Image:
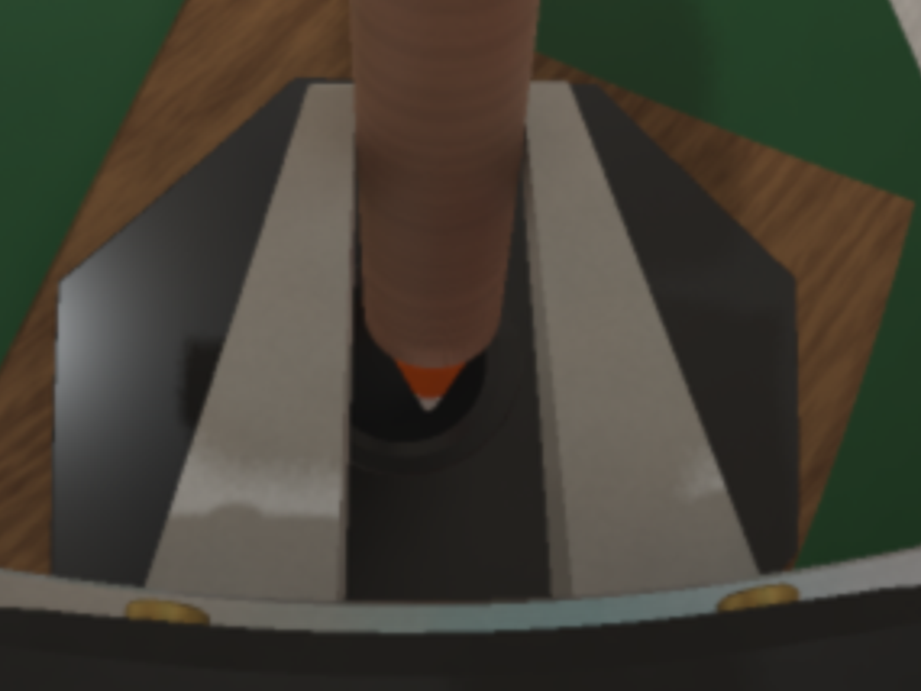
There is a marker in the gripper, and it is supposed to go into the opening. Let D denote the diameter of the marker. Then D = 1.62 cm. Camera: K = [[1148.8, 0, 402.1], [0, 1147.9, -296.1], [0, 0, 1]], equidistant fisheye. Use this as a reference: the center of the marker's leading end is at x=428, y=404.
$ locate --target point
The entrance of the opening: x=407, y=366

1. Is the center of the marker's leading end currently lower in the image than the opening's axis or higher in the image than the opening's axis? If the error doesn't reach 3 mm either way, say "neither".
lower

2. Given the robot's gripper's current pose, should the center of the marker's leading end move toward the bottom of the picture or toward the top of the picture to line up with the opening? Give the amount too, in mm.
5.5 mm up

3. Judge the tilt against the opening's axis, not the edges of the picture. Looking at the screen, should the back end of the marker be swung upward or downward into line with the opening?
downward

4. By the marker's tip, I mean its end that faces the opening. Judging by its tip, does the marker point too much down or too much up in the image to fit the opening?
down

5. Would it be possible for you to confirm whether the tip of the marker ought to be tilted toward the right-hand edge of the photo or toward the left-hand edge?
It ought to be tilted toward the left-hand edge.

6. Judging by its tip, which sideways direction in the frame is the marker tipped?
Right
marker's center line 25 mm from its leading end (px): x=432, y=323
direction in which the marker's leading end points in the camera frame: [0.00, 0.86, 0.51]

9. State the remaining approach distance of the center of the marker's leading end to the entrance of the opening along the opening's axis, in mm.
Hard to tell when looking along the axis: probably 0 to 15 mm. A look from the side would help.
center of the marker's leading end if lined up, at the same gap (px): x=410, y=368
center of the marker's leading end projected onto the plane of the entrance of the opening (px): x=425, y=402
